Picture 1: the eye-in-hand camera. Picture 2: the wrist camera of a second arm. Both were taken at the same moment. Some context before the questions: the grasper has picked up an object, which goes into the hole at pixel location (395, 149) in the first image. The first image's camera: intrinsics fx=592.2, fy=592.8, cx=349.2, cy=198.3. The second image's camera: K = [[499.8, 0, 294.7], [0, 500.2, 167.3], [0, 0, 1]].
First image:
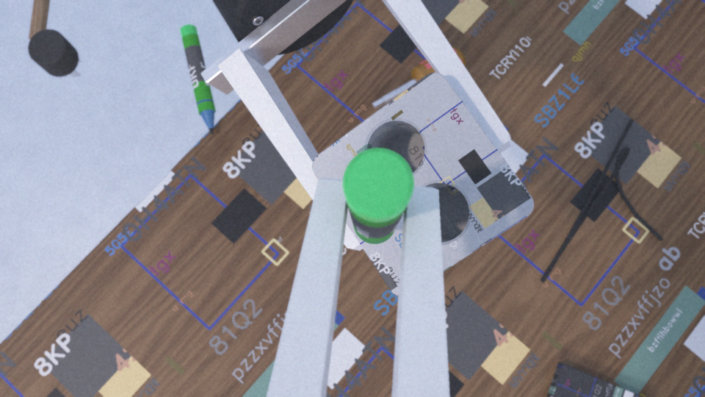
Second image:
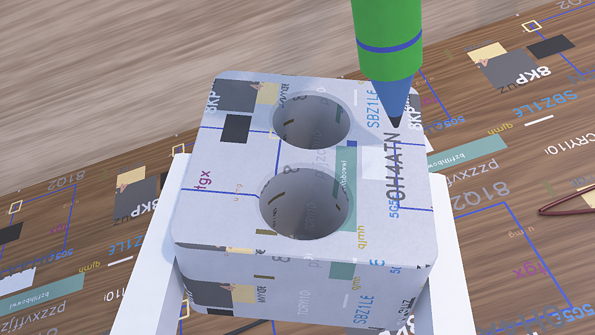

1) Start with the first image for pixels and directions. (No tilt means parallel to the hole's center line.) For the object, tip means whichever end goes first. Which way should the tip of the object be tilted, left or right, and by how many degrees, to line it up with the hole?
Right, 12 degrees
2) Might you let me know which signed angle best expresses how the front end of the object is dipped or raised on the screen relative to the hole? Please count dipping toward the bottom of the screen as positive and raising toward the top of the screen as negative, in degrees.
+6°
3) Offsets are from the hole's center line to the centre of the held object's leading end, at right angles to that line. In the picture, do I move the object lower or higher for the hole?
Move it higher in the picture.
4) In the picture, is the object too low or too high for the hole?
It's too low in the picture.
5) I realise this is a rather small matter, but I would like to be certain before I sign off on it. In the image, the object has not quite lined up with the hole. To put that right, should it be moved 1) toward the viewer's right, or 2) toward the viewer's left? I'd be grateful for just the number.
1
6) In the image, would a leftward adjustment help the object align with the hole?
No
